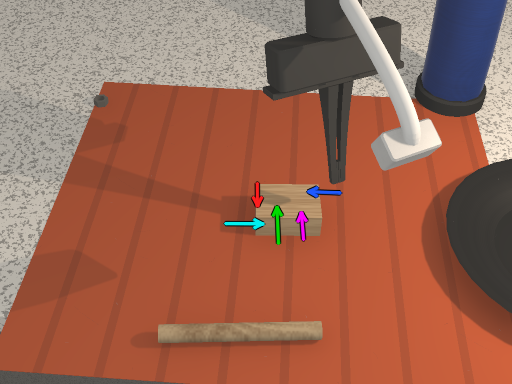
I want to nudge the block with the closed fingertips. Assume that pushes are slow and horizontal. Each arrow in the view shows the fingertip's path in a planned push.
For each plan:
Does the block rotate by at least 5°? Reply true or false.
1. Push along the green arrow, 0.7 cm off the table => true
